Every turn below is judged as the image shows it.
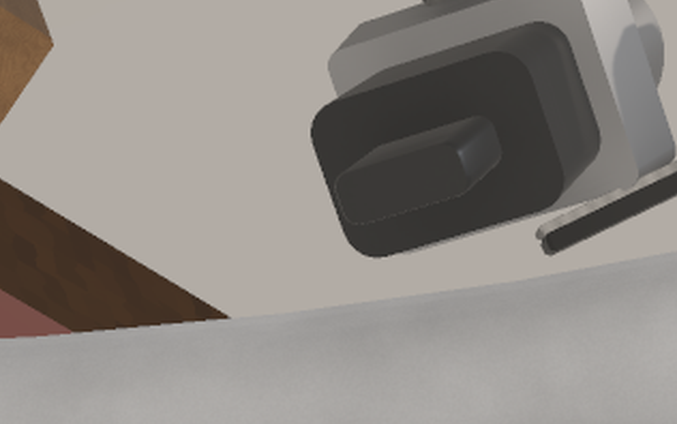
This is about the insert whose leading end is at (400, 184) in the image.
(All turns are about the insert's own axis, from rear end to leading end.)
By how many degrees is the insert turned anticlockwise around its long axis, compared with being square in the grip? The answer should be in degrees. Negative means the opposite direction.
-10

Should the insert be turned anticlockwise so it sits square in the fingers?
yes
